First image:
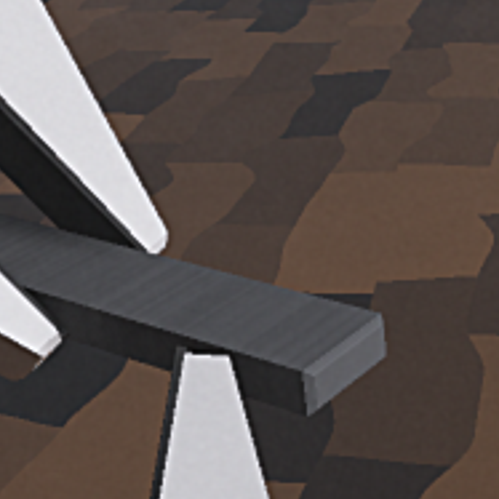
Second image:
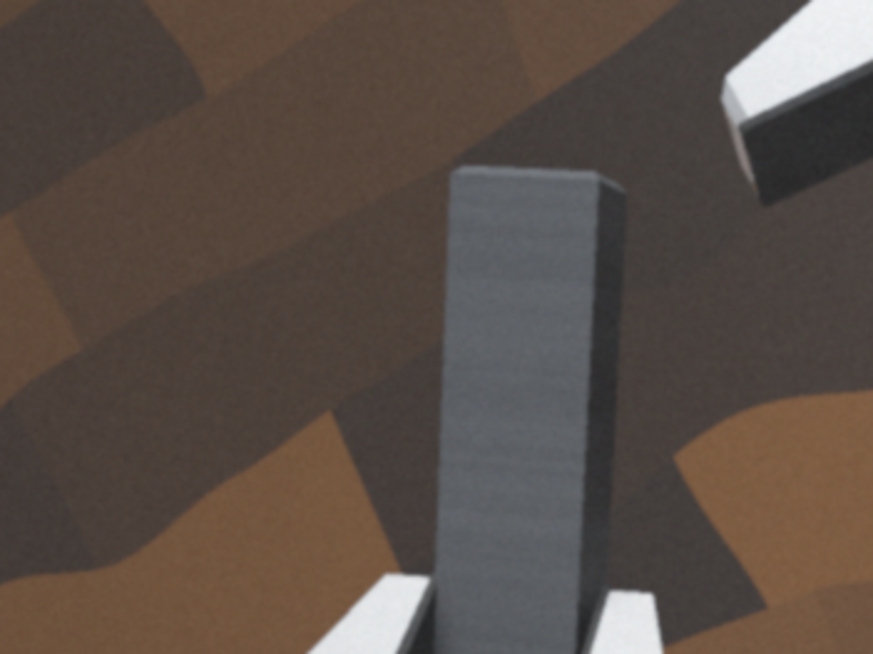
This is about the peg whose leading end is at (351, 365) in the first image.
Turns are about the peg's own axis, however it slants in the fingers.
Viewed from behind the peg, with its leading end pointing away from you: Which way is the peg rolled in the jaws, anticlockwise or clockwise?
Anticlockwise
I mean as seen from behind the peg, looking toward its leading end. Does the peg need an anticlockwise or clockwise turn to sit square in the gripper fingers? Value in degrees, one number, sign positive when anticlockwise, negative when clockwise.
-13.5
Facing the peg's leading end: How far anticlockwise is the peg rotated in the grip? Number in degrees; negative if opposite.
-13.5
